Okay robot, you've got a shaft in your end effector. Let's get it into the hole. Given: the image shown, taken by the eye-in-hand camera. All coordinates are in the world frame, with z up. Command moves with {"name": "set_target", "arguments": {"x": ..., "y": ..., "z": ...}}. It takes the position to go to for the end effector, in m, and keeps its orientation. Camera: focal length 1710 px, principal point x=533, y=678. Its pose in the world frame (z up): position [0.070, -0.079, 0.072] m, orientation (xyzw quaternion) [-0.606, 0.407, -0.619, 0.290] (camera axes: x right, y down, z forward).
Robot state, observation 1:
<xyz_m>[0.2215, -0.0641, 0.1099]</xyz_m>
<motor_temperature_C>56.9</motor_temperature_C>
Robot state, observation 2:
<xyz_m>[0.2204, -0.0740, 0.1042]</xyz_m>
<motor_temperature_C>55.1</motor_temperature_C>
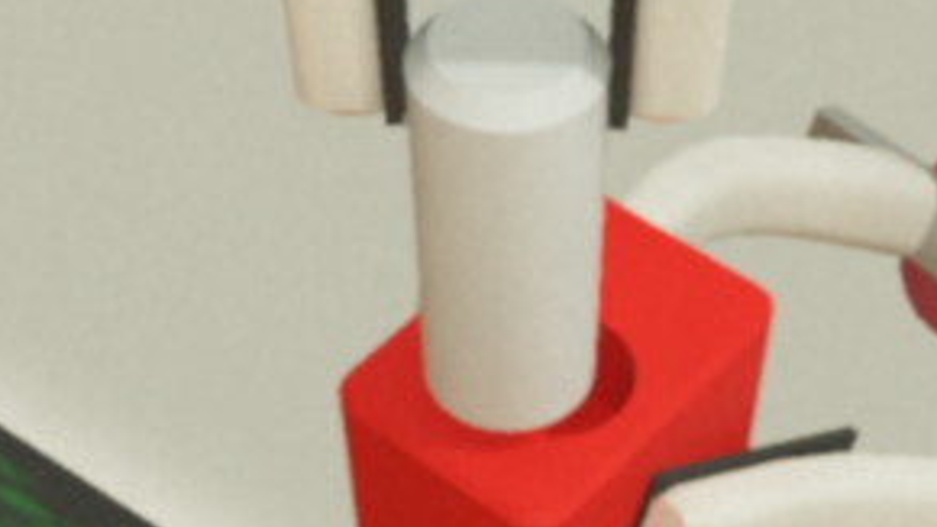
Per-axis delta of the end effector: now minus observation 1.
[-0.0011, -0.0099, -0.0057]

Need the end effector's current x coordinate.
0.2204
